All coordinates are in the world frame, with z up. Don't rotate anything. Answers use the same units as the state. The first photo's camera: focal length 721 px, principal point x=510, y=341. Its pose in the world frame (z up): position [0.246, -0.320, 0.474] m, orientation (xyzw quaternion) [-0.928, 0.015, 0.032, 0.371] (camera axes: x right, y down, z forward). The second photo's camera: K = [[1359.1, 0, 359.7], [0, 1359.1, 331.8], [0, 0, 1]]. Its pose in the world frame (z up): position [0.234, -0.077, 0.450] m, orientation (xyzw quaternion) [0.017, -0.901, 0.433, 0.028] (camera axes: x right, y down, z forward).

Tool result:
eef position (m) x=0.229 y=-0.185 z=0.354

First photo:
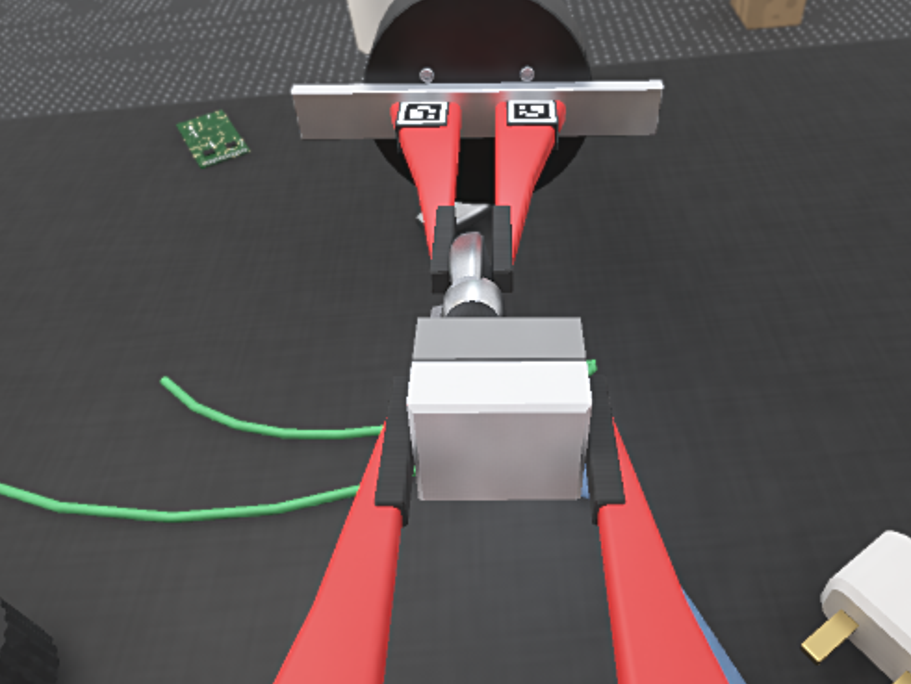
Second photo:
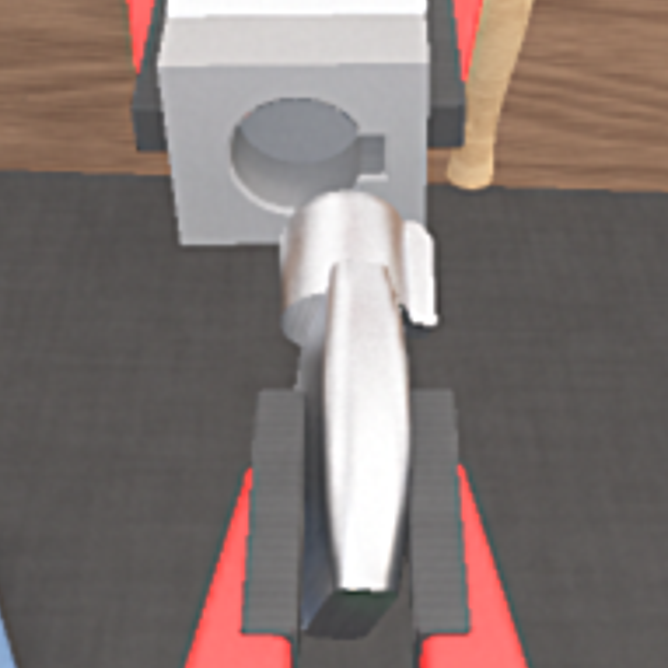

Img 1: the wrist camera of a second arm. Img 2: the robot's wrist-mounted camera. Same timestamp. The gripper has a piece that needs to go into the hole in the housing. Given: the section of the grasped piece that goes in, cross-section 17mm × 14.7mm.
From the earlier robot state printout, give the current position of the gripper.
x=0.229 y=-0.185 z=0.354

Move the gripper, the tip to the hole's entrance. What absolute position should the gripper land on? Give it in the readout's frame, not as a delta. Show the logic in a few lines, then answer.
Now at x=0.229 y=-0.185 z=0.354
Move by x=0.006 y=-0.013 z=0.000
x: 0.229 + 0.006 = 0.235
y: -0.185 - 0.013 = -0.198
z: 0.354 + 0.000 = 0.354
=> x=0.235 y=-0.198 z=0.354

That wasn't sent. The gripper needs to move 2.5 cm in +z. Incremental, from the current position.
x=0.000 y=0.000 z=0.025
